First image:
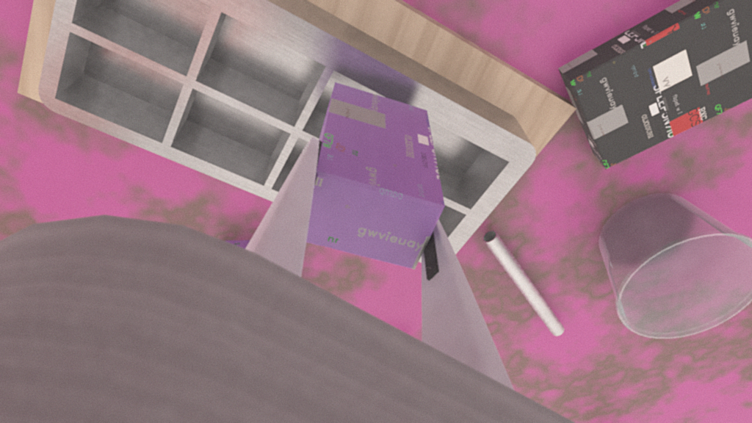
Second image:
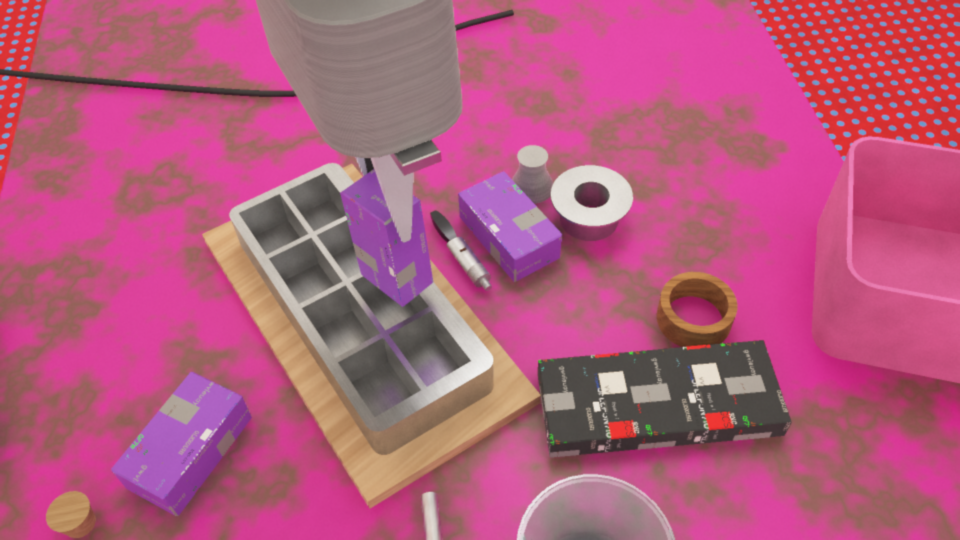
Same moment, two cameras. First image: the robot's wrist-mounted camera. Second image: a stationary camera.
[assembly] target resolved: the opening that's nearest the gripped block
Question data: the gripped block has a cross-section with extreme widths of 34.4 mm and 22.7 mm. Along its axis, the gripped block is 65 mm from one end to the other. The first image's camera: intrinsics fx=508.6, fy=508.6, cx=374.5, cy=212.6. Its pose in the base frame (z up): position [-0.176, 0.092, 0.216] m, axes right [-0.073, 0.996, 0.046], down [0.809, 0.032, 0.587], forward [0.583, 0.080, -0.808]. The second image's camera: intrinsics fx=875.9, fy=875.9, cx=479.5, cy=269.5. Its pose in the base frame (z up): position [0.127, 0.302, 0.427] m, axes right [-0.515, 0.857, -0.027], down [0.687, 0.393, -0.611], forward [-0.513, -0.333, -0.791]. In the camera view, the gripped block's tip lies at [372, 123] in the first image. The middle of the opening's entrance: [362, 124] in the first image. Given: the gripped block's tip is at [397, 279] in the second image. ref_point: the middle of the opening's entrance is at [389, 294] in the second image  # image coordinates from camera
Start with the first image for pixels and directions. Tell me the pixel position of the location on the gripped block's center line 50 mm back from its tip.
[369, 195]
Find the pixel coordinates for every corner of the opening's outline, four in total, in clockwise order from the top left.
[333, 70], [424, 117], [388, 171], [302, 130]
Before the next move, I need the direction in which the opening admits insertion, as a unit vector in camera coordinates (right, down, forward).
[-0.05, -0.59, 0.81]
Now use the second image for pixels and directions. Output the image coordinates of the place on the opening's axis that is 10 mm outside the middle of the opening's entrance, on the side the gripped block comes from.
[387, 283]
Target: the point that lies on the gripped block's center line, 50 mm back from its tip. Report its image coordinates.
[383, 215]
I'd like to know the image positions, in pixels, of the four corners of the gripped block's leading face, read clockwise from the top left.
[363, 275], [391, 254], [431, 283], [403, 306]
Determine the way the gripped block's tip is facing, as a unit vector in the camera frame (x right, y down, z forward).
[0.06, 0.65, 0.76]
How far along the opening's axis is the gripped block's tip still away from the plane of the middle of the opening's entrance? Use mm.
9.8 mm
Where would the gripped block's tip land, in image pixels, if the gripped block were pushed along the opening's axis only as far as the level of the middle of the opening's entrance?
[398, 290]
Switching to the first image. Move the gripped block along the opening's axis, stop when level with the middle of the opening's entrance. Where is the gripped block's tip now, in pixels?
[371, 112]
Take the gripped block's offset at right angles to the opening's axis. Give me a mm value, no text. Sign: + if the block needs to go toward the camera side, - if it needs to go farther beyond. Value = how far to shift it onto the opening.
-4.7
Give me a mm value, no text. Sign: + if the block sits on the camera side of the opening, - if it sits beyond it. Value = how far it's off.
4.7
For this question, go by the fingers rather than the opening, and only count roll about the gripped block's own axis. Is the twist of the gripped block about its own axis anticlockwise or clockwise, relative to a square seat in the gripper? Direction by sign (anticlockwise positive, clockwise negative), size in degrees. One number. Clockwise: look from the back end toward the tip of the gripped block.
19
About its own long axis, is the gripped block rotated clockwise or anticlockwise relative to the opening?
Anticlockwise
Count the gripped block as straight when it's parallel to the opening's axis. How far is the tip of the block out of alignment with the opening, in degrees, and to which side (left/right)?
3 degrees, right
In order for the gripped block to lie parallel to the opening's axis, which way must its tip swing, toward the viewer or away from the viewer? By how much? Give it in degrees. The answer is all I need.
Toward, 2 deg
